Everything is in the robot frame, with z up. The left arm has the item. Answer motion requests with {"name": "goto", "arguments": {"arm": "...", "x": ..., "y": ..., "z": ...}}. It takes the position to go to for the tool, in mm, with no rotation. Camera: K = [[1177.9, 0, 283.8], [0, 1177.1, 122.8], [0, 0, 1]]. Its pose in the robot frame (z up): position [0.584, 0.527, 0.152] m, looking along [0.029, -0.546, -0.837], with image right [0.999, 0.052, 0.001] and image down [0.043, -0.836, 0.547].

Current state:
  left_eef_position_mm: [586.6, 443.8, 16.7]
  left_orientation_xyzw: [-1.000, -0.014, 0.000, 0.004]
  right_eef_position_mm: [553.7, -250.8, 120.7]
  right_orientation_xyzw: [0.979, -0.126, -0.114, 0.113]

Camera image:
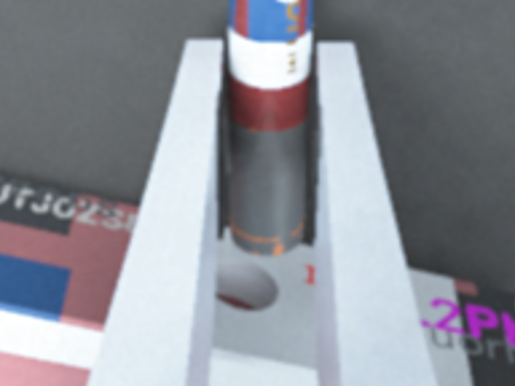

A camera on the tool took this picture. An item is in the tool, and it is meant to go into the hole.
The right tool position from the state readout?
[553.7, -250.8, 120.7]
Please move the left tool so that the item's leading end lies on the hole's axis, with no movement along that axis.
{"name": "goto", "arguments": {"arm": "left", "x": 586.5, "y": 443.8, "z": 13.1}}
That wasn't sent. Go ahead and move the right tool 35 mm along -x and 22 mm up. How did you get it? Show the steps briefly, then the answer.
Now at [553.7, -250.8, 120.7]
Move by [-35.0, 0.0, 22.0]
x: 553.7 - 35.0 = 518.7
y: -250.8 + 0.0 = -250.8
z: 120.7 + 22.0 = 142.7
=> {"name": "goto", "arguments": {"arm": "right", "x": 518.7, "y": -250.8, "z": 142.7}}
